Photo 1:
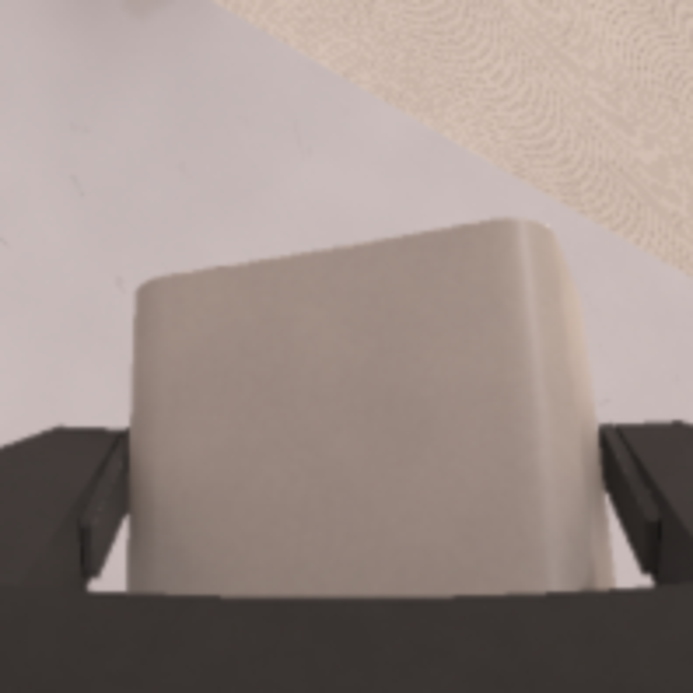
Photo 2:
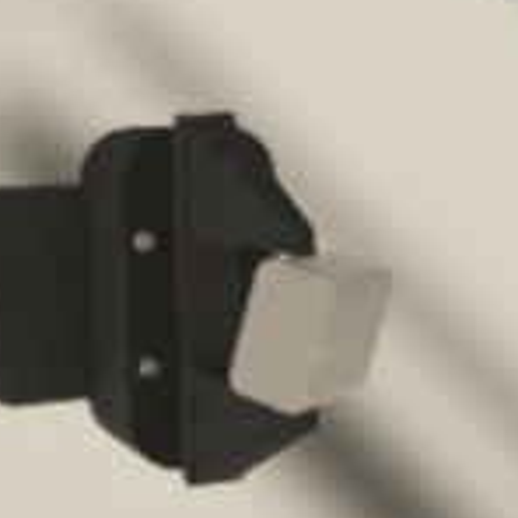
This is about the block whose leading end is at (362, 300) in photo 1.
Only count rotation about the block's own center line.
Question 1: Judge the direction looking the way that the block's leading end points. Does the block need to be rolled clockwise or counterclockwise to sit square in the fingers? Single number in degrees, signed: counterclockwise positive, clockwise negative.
-16
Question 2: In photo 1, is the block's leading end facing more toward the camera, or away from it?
away
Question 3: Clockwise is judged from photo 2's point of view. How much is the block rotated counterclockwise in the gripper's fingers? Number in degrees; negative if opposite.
-16
